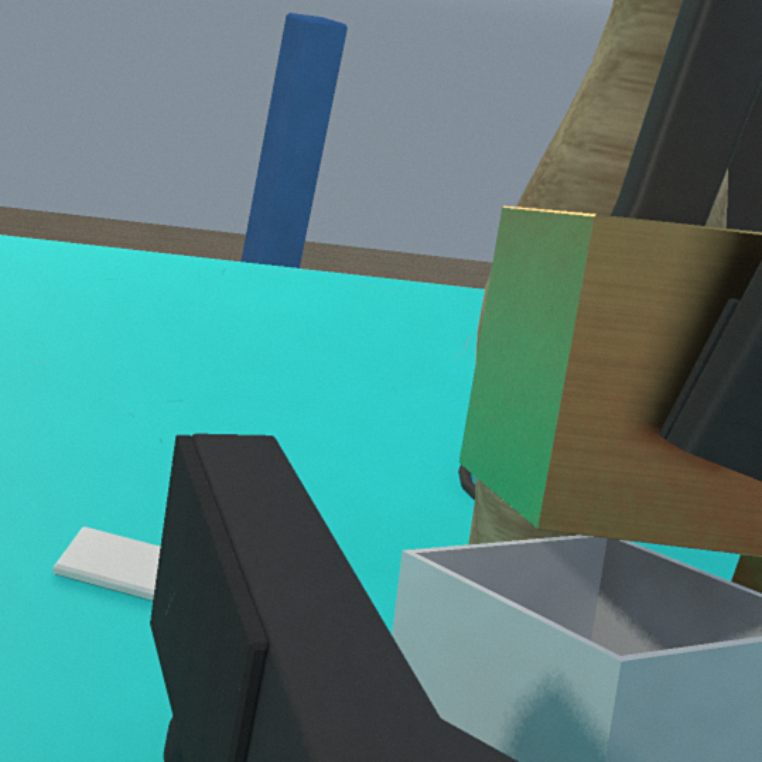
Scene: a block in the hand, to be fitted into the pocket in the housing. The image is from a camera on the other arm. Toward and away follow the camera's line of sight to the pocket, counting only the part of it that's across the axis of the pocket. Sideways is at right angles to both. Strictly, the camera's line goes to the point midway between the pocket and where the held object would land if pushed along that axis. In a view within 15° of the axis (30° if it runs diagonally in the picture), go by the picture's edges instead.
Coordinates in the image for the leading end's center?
(626, 509)
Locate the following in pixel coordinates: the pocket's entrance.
(613, 587)
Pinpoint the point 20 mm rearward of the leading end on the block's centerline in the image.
(653, 371)
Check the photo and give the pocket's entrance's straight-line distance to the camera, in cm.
19.8 cm
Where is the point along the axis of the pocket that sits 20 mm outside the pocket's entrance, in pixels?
(635, 450)
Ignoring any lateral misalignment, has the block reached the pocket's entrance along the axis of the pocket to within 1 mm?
No
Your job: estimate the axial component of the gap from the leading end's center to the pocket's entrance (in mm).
10.6
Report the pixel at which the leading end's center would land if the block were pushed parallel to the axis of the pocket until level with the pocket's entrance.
(615, 580)
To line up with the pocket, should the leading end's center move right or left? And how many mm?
0.1 mm left
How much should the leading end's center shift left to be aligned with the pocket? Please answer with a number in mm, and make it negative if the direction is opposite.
0.1
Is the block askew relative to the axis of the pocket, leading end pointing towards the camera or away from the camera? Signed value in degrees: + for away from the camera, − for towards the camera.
-2
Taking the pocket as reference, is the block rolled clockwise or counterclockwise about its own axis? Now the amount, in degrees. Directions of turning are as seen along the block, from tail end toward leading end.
26° clockwise
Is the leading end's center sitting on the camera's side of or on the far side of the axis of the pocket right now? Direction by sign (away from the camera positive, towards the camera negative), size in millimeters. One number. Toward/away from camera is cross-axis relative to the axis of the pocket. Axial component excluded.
3.7
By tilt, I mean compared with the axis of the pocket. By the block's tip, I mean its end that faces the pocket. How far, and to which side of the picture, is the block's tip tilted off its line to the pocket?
2° to the left
